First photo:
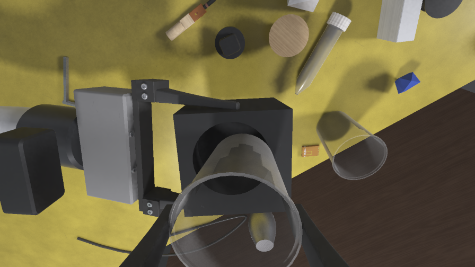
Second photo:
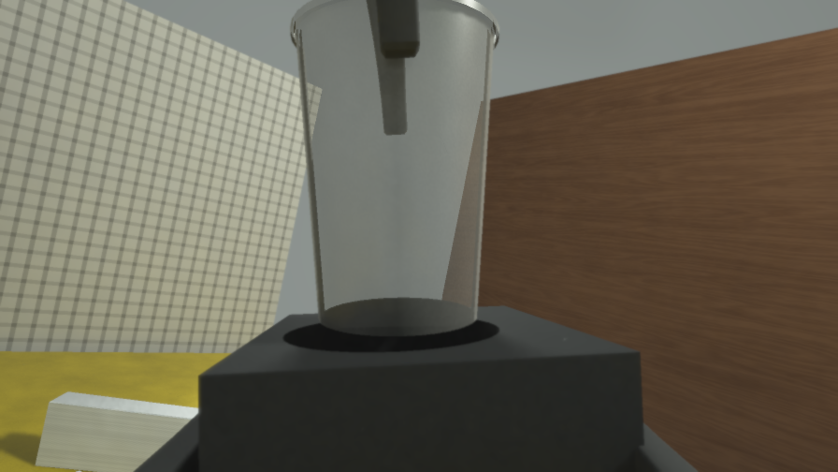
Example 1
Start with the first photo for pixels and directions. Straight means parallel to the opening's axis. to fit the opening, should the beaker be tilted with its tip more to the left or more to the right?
left
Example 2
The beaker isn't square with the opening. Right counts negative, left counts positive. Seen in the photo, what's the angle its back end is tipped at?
5.8°
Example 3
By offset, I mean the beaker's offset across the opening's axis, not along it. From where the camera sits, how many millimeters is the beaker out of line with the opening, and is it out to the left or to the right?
8.4 mm, to the right
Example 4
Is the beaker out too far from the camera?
Yes
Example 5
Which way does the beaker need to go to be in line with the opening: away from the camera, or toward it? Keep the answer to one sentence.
It needs to go toward the camera.
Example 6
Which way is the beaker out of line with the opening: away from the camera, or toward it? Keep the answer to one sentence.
It is out of line away from the camera.
